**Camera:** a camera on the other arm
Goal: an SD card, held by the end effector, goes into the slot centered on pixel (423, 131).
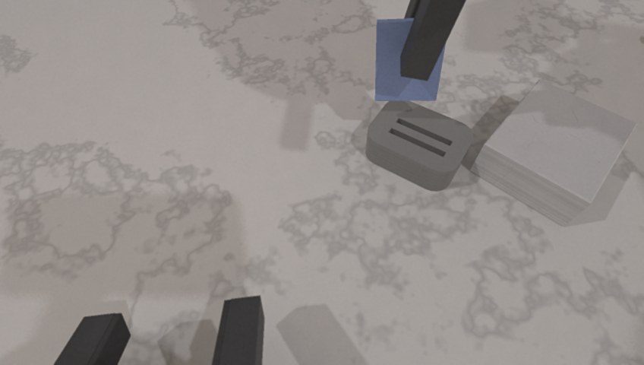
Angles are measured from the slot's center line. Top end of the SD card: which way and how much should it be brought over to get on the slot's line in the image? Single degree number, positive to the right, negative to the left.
6°

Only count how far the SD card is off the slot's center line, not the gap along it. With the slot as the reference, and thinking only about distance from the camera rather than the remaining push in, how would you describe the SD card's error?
Further from the camera than the target

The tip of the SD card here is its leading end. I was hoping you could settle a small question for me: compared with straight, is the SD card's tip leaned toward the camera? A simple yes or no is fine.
Yes

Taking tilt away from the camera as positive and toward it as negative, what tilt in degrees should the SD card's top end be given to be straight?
-8°

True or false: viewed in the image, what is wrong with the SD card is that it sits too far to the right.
False

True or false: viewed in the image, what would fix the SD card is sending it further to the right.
True

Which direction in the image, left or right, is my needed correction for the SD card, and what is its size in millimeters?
Right, 10.5 mm

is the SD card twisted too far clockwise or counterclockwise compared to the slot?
counterclockwise
